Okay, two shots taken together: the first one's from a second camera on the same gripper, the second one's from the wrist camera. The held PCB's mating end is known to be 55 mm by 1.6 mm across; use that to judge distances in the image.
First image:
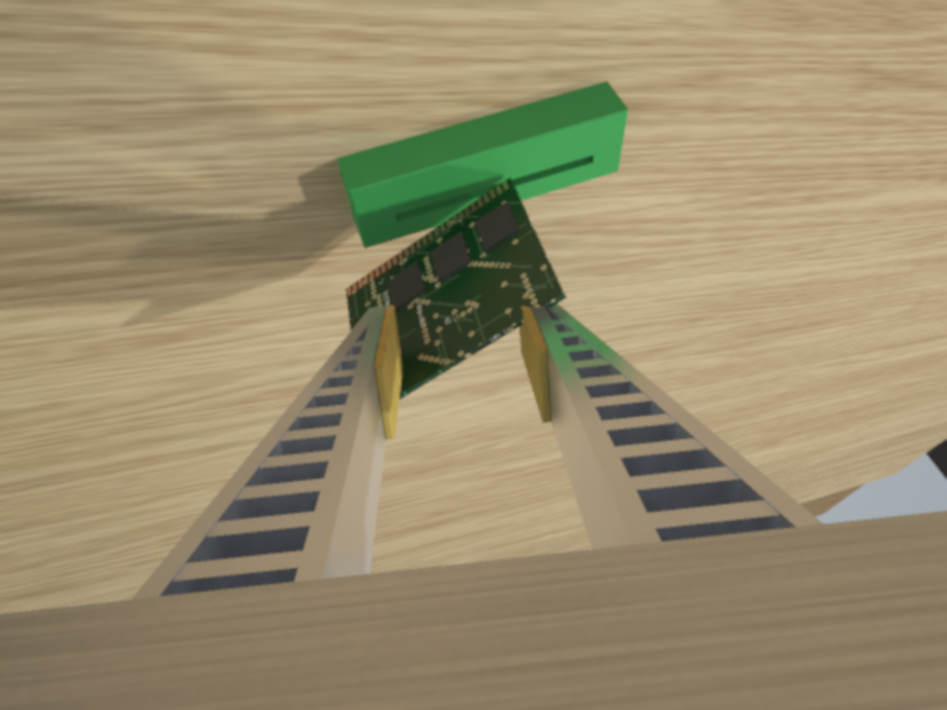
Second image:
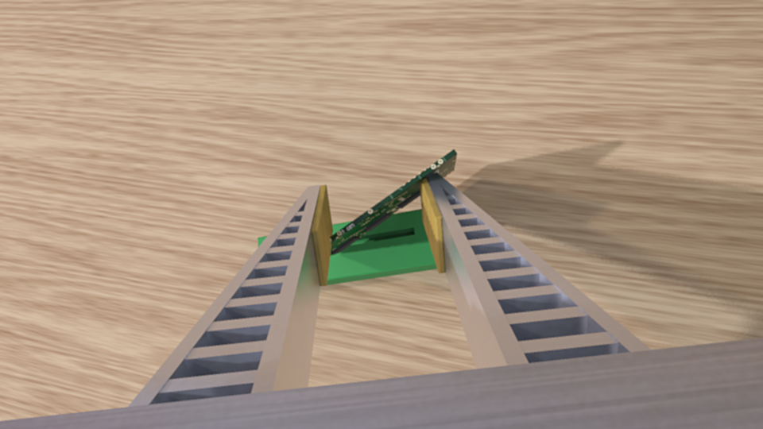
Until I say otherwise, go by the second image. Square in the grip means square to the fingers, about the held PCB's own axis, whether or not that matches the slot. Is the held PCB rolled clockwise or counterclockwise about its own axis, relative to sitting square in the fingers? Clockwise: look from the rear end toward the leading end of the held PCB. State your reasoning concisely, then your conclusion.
Across its leading end, its midline runs from [336, 251] to [451, 170]
Square in the fingers, that would run from [324, 219] to [463, 203]
So it's rolled about 29° counterclockwise
Answer: Counterclockwise
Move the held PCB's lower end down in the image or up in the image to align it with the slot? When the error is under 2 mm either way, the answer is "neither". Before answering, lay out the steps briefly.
Leading end at [393, 211], slot at [343, 242]
Gap along the axis ≈ 1.5 mm
Pushed straight in, it lands at [394, 212]
Its miss has a component of 27.4 px up in the image
Scale that way ≈ 2.54 px/mm
Offset = 27.4 / 2.54 = 10.8 mm
Answer: Down
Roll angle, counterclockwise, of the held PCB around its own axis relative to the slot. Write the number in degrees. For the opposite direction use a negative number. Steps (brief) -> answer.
Across its leading end, its midline runs from [336, 251] to [451, 170]
Matched to the slot, that would run from [324, 222] to [463, 200]
So it's rolled about 26° counterclockwise
Answer: 26
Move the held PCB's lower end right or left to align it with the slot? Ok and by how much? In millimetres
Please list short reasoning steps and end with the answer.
Leading end at [393, 211], slot at [343, 242]
Gap along the axis ≈ 1.5 mm
Pushed straight in, it lands at [394, 212]
Its miss has a component of 50.1 px right
Scale that way ≈ 2.49 px/mm
Offset = 50.1 / 2.49 = 20.1 mm
Answer: Left, 20.1 mm
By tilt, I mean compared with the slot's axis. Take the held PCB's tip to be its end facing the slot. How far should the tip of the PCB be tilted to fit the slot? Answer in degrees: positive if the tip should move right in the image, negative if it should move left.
+9°
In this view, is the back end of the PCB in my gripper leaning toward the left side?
No
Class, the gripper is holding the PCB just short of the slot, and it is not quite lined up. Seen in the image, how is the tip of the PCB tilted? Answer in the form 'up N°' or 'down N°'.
up 12°
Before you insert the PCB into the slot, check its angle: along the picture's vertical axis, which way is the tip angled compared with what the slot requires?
Up
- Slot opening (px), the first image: [496, 187]
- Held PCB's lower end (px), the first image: [426, 236]
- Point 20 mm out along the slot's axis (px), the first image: [525, 240]
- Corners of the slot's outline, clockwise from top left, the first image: [395, 214], [593, 154], [592, 162], [396, 221]
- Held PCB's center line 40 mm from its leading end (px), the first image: [452, 333]
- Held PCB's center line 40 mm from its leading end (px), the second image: [381, 207]
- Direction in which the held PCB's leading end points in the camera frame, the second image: [0.11, 0.02, 0.99]
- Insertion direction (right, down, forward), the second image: [0.27, 0.23, 0.94]
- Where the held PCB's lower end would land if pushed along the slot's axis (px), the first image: [424, 232]
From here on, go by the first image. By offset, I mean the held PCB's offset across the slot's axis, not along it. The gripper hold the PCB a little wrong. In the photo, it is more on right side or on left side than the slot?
Left side
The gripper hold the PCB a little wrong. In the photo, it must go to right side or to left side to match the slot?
Right side
